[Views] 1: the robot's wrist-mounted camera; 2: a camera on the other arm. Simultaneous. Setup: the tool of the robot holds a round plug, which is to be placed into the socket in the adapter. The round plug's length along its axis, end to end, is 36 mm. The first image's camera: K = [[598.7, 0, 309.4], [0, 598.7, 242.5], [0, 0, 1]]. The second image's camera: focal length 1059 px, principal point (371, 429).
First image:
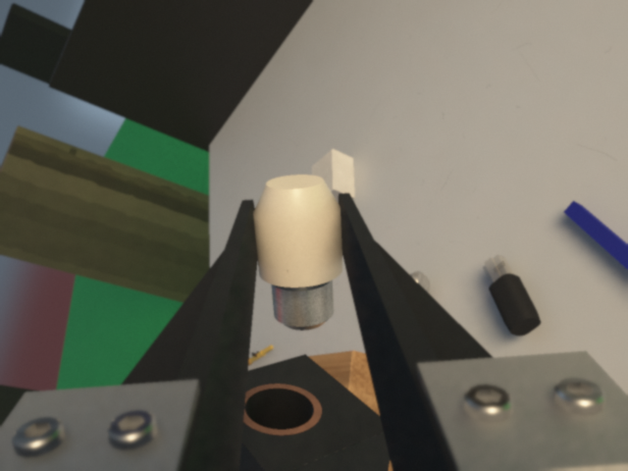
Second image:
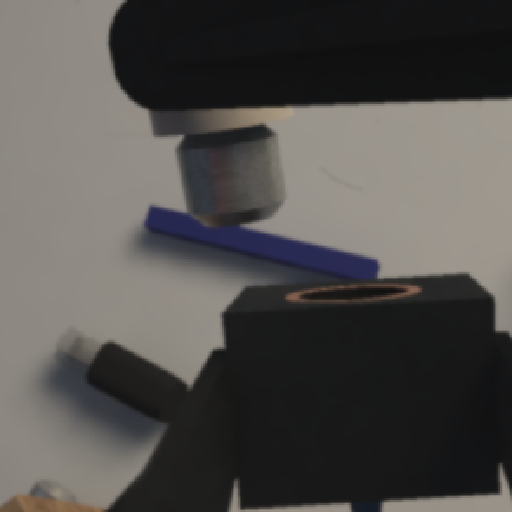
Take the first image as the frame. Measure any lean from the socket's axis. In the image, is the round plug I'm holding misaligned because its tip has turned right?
Yes
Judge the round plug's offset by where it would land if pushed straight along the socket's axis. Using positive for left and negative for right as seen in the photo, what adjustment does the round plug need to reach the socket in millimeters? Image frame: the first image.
+4.3 mm
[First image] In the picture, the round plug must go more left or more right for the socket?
More left
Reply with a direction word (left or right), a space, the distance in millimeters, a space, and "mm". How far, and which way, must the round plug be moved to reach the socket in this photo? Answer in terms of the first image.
left 4.3 mm
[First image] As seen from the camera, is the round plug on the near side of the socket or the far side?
far
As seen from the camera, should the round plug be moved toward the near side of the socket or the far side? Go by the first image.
near
